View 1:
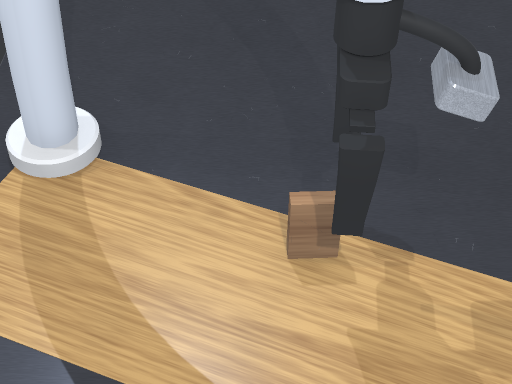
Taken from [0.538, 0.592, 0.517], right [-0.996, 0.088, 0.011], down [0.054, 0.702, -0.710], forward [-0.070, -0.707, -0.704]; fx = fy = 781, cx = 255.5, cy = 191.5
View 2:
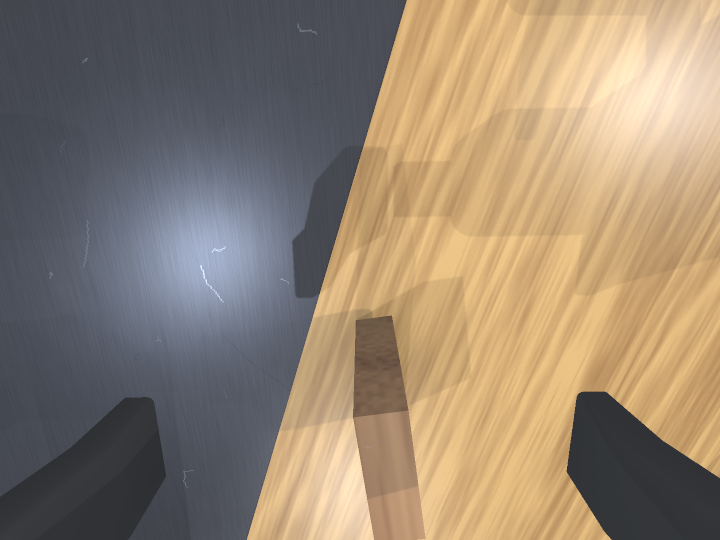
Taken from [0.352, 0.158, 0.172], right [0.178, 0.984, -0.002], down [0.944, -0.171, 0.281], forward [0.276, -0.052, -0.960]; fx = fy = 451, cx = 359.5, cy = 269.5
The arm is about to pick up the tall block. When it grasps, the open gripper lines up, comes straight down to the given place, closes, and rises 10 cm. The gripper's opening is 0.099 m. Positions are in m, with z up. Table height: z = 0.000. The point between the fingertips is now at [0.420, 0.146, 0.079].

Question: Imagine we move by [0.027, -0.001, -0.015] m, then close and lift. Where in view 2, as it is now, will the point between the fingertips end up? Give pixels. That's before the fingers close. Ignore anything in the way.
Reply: [378, 482]

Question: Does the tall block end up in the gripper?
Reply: Yes.
